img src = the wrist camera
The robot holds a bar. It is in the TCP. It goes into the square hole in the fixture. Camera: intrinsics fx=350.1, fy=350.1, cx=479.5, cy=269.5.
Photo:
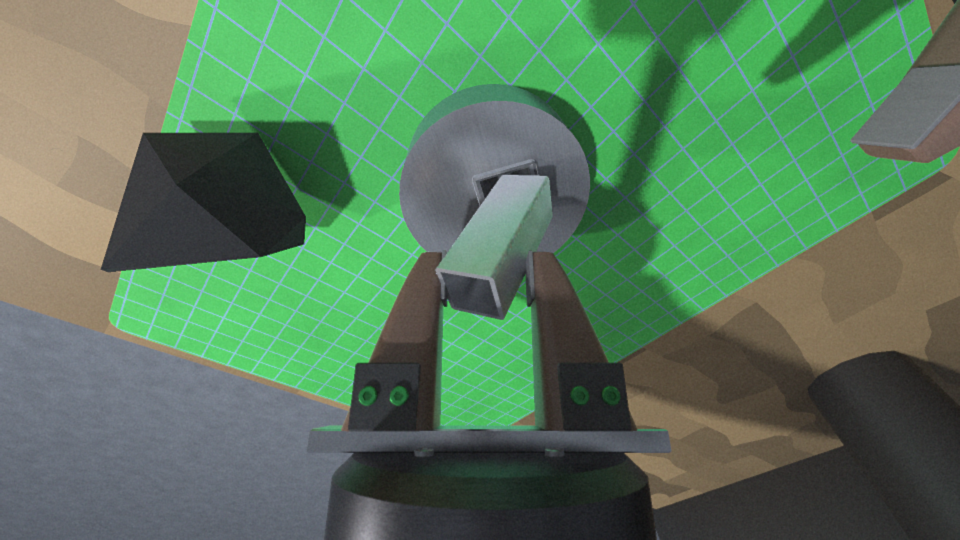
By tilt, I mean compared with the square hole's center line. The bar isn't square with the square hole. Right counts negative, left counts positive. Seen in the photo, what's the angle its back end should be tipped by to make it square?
-28°

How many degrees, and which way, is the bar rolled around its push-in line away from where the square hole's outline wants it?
4° clockwise.

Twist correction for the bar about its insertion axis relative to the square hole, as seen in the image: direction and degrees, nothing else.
counterclockwise 4°

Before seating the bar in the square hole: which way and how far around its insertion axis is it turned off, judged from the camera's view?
clockwise 4°

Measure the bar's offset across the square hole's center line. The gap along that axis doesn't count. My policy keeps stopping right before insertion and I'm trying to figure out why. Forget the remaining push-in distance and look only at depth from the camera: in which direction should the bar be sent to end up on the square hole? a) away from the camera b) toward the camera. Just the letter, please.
a

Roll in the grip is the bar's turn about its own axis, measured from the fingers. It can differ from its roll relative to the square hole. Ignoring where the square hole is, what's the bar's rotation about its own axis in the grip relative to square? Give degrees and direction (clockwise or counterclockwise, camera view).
14° counterclockwise

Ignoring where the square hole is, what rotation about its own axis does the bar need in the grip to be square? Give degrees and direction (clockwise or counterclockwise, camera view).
14° clockwise

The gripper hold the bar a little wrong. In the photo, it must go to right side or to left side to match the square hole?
Left side

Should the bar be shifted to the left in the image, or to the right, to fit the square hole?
It should be shifted to the left.

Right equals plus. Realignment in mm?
-6.8 mm
